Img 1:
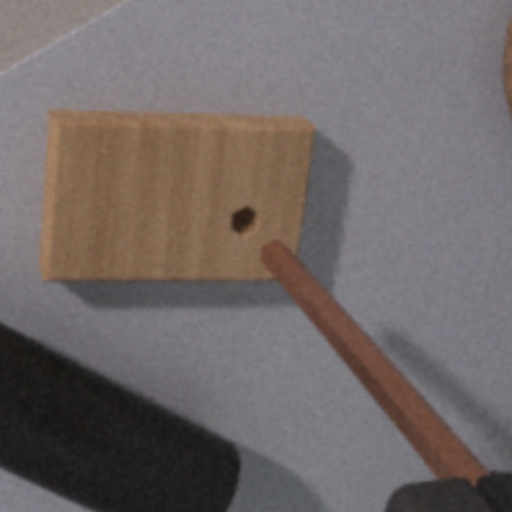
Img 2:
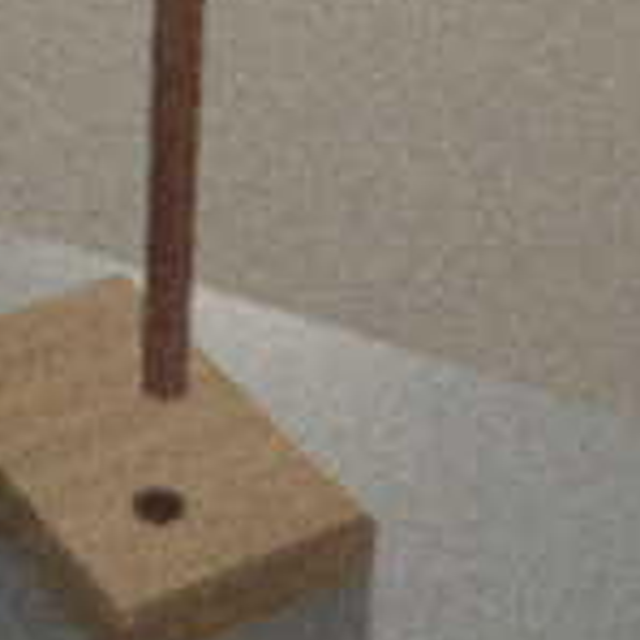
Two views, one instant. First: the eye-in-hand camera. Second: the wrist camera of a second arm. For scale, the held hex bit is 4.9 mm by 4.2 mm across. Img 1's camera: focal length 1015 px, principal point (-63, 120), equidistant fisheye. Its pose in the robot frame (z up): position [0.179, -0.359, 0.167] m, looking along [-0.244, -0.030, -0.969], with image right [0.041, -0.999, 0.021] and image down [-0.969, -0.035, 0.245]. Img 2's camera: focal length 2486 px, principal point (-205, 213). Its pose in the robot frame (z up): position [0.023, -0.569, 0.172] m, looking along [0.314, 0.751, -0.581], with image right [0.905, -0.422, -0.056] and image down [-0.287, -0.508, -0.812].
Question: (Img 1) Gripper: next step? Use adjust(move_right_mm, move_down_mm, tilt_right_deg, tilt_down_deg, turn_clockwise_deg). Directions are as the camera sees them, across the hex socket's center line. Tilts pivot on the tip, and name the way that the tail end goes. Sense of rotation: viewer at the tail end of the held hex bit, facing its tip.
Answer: adjust(0.0, 0.1, 0, 0, 0)
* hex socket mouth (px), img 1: (245, 222)
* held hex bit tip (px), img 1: (272, 252)
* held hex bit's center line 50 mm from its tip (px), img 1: (405, 406)
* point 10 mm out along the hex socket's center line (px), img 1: (263, 242)
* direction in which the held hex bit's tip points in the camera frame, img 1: [-0.02, -0.25, 0.97]
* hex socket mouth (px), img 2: (158, 505)
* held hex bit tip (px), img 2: (164, 388)
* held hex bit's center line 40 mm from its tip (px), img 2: (177, 22)
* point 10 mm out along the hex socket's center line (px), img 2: (161, 426)
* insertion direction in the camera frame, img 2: [0.06, 0.81, 0.58]
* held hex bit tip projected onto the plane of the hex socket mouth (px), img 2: (159, 505)
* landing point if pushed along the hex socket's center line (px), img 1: (245, 221)
